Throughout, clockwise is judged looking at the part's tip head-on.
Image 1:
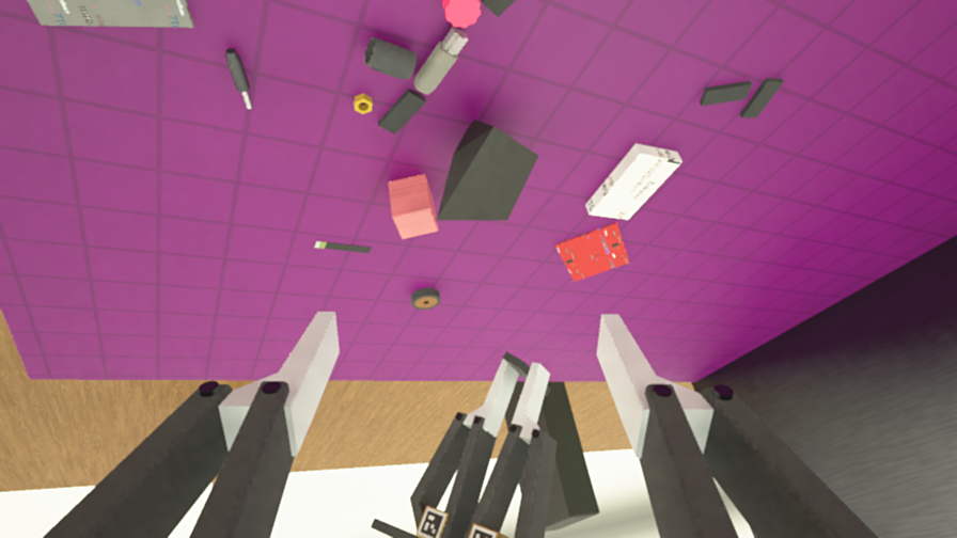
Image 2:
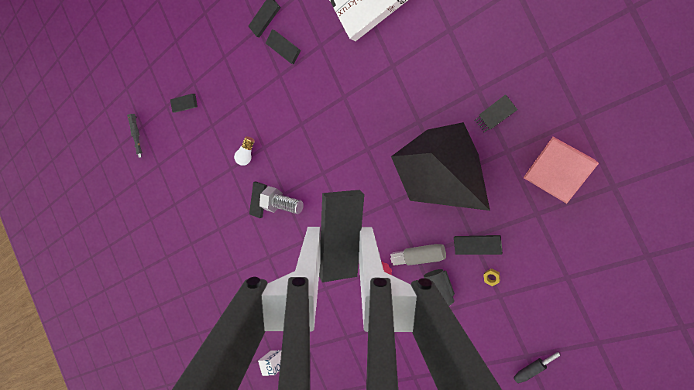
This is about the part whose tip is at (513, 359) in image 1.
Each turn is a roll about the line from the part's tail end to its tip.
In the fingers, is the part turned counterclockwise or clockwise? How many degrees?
20° clockwise
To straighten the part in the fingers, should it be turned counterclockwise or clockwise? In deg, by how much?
20° counterclockwise
